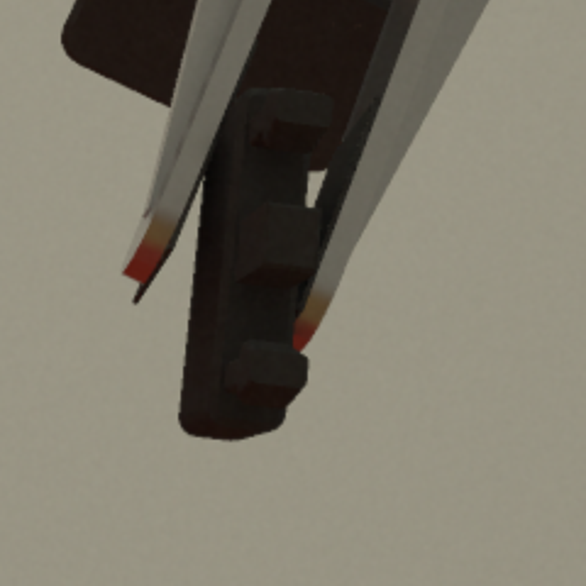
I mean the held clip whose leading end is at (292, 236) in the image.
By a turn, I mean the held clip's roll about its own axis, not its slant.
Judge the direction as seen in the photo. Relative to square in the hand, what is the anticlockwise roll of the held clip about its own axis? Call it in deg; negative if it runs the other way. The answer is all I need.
18.0
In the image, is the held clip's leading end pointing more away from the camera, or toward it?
Toward
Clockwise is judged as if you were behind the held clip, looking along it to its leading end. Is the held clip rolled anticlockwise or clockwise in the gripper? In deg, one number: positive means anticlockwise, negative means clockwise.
-18.0
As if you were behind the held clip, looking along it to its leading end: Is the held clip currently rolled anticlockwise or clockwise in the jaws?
Clockwise
